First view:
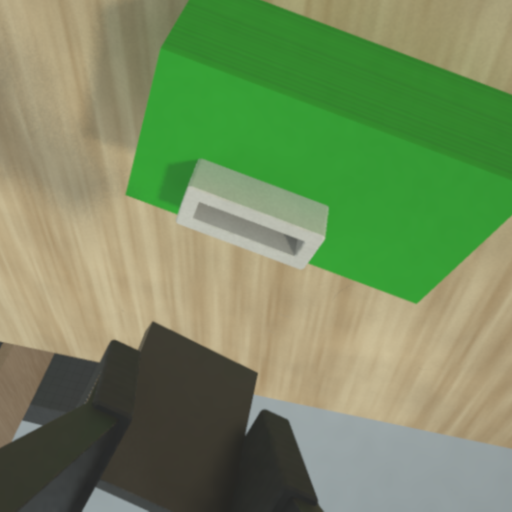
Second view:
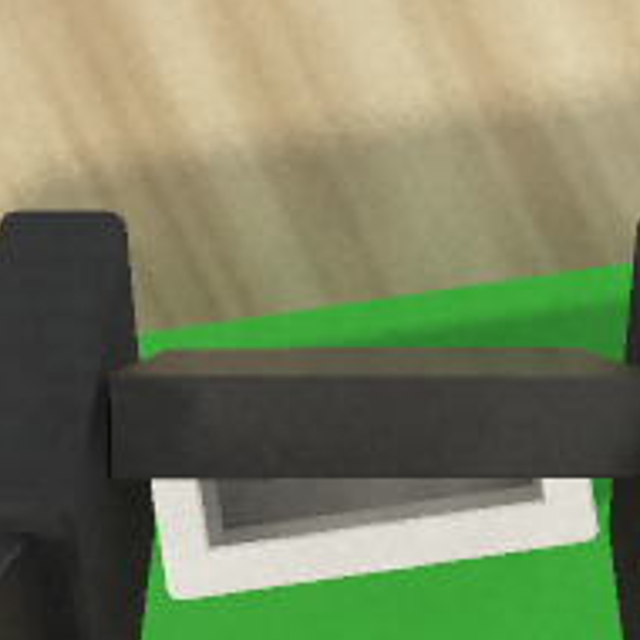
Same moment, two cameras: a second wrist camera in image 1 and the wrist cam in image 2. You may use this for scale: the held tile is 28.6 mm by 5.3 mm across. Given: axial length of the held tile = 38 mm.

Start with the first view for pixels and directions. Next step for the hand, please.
Twist the held tile 8 degrees counterclockwise, as seen from its tail end. Move the held tile 3.4 mm right and 9.5 mm toward the camera. Then guide it straight in.
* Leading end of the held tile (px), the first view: (201, 351)
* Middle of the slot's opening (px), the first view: (247, 230)
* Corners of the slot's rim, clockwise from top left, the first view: (198, 202), (304, 242), (294, 257), (192, 218)
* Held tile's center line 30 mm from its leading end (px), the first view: (166, 470)
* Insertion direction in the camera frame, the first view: [0.26, -0.71, 0.65]
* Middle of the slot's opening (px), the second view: (371, 487)
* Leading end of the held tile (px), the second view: (373, 385)
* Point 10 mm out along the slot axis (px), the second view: (370, 497)
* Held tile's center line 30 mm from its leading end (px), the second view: (382, 416)
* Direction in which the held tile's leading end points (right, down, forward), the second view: [-0.02, -0.08, 1.00]
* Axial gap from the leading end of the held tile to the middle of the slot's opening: 34.3 mm
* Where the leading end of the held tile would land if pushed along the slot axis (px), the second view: (377, 372)
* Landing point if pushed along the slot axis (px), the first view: (229, 250)
